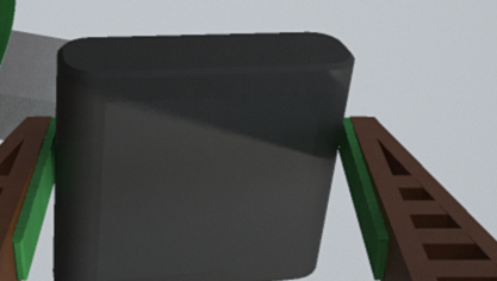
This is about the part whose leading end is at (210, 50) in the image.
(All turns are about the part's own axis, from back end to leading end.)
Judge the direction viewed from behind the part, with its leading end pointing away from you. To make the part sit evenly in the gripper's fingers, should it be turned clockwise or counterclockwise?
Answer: counterclockwise
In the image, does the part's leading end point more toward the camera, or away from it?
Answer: toward
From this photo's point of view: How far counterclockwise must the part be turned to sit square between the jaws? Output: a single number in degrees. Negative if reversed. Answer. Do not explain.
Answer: -14
